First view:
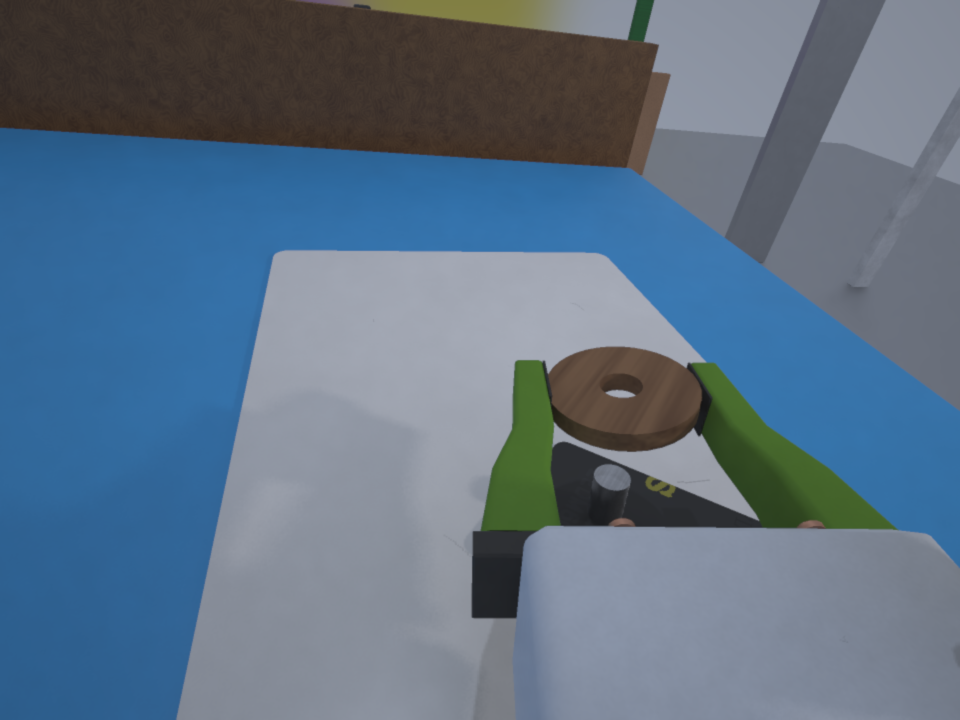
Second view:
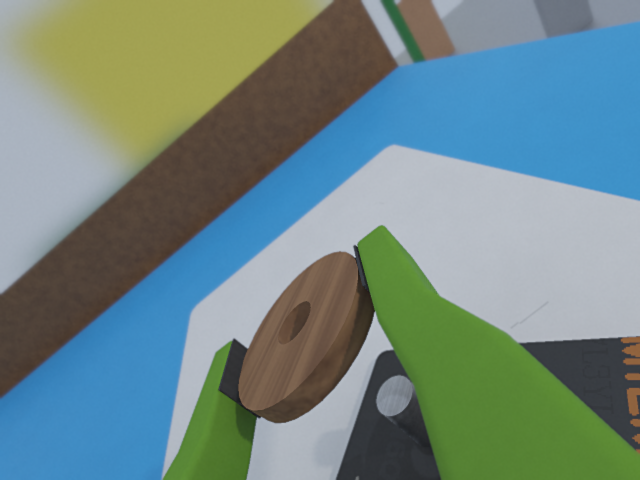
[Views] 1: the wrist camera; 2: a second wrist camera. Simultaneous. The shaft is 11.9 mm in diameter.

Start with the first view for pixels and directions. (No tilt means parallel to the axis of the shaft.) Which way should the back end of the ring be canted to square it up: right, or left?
It should be canted right.
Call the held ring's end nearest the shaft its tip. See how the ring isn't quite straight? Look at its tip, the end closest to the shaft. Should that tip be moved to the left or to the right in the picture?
Left
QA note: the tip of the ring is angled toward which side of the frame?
Right
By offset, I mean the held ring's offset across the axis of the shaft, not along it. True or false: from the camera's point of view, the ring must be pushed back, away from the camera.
True
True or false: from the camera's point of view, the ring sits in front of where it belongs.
True
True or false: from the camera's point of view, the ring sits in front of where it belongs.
True
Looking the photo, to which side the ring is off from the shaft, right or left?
Left
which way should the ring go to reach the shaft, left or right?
right
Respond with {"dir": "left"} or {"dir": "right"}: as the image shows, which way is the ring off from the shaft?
{"dir": "left"}
